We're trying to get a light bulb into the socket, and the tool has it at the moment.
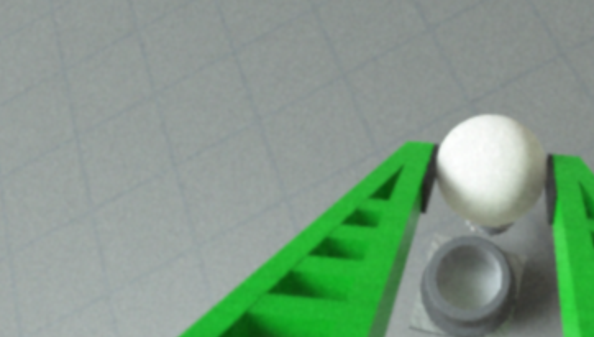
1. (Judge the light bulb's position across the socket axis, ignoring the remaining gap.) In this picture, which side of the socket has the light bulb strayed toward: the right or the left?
It has strayed toward the right.
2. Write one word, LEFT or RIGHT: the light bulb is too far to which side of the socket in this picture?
RIGHT
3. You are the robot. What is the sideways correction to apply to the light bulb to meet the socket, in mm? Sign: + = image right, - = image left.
-4.6 mm
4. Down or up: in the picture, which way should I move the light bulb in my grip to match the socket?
down
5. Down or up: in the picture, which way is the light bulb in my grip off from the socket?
up
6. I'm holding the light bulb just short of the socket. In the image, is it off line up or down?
up
